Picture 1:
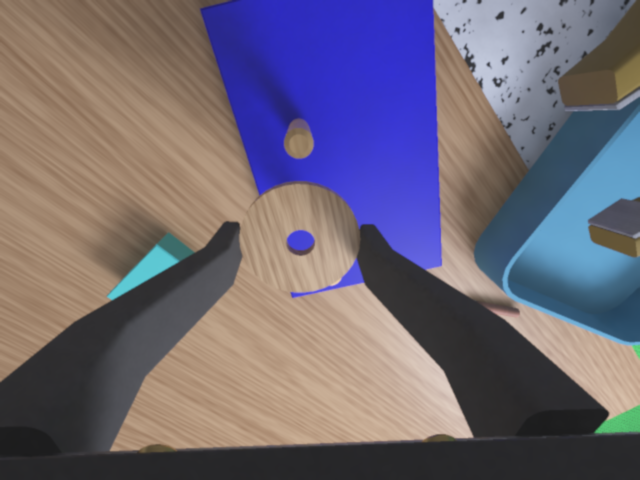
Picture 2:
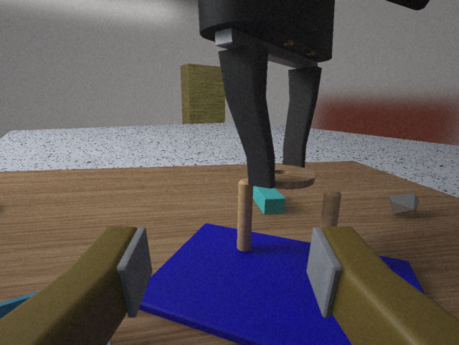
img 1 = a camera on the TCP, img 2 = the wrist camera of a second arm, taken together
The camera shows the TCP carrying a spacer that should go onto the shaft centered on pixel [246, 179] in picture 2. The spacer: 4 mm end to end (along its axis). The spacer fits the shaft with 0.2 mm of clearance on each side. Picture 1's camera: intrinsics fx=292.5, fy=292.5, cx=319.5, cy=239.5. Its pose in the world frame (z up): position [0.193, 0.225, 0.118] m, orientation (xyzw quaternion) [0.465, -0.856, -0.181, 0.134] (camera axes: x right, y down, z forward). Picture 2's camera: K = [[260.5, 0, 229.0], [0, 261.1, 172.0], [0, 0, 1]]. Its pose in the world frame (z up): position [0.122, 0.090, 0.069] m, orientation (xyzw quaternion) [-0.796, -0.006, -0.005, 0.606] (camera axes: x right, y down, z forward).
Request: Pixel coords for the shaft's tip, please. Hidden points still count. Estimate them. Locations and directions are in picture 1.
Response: (330, 278)
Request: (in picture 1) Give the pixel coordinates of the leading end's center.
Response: (300, 237)
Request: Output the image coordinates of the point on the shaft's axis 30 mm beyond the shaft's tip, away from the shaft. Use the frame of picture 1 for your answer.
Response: (339, 332)
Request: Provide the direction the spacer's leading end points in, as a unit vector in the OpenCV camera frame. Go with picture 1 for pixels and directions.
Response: [-0.06, -0.43, 0.90]
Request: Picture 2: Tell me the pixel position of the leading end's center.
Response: (280, 178)
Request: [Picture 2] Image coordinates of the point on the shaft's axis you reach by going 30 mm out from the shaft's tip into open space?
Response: (247, 132)
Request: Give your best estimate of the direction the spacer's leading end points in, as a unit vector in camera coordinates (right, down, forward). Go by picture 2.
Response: [-0.01, 0.96, 0.27]
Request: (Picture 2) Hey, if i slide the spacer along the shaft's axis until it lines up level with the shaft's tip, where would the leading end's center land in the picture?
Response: (280, 180)
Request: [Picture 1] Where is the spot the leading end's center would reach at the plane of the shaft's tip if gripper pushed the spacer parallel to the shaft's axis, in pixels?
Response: (300, 236)
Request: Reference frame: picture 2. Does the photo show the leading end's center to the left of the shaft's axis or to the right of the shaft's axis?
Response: Right
